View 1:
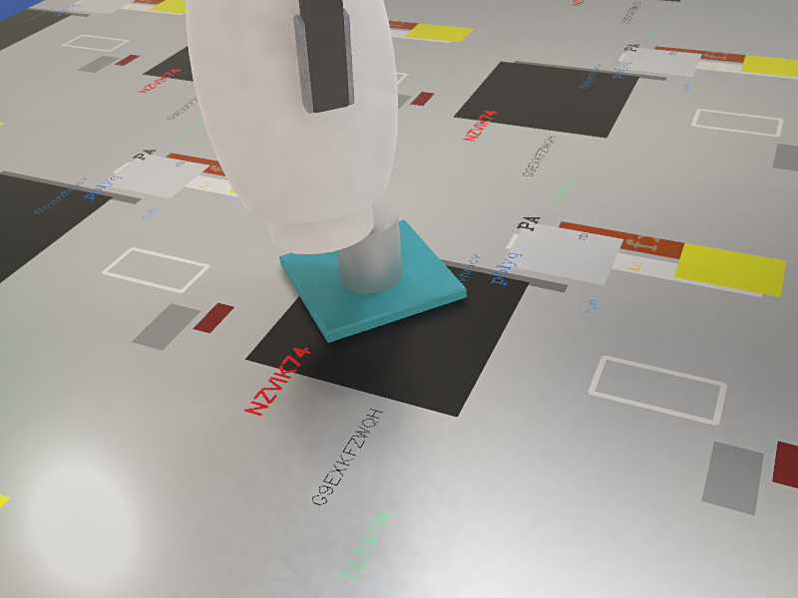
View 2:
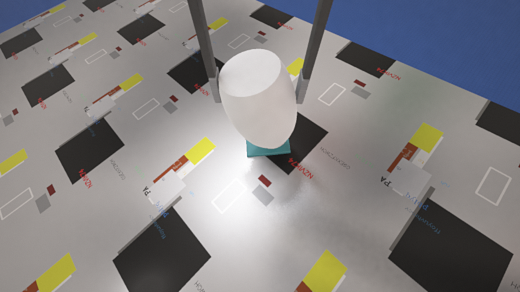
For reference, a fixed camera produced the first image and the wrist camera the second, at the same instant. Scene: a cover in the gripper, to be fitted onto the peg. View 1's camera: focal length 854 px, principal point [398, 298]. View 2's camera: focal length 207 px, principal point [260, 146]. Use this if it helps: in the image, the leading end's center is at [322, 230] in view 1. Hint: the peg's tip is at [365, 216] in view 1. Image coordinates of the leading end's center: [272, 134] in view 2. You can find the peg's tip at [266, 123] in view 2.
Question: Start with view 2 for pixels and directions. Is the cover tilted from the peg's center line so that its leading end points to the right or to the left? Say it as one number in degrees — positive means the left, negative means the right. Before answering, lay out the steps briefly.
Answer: Leading end at [272, 134]
50 mm back along its center line: [260, 102]
If it were straight, that would be at [269, 100]
The difference has a component of 8.8 px to the left
At about 1.31 px/mm, that's 8.8 / 1.31 = 6.7 mm
Its upper end leans asin(6.7 / 50) = 8° that way, so its leading end points to the right
Answer: -8
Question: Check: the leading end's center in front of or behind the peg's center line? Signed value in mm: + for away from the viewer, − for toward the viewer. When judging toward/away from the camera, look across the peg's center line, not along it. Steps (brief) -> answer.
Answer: View 2: leading end at [272, 134], peg at [266, 123]
View 1: leading end at [322, 230], peg at [365, 216]
Let g be the gap along the axis, d the offset away from view 2's camera, and s the offset to the right in view 2
s ≈ 4.2 mm
In view 2 it looks -11.5 mm out along the axis: 0.57 g + 0.82 d - 0.01 s = -11.5
In view 1 it looks -3.0 mm out along the axis: 0.85 g + 0.18 d - 0.49 s = -3.0
Solving: g = 2.2 mm, d = -15.5 mm
Answer: -15.5
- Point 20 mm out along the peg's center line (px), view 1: [359, 159]
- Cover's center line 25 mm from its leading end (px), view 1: [309, 151]
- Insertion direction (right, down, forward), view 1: [0.06, 0.79, 0.61]
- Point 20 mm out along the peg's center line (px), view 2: [265, 111]
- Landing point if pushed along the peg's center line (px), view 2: [272, 135]
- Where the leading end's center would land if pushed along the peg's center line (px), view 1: [323, 236]
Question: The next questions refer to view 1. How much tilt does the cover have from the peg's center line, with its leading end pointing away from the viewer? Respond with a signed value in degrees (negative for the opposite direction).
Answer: -8
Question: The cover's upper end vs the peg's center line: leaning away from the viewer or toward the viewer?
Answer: Away
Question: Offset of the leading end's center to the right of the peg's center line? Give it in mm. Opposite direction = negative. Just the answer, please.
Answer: -13.2
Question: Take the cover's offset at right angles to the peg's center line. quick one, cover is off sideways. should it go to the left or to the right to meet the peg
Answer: to the right
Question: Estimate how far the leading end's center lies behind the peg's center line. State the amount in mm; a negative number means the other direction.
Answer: -8.9
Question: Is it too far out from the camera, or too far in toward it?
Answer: Too far in toward the camera, 8.9 mm.
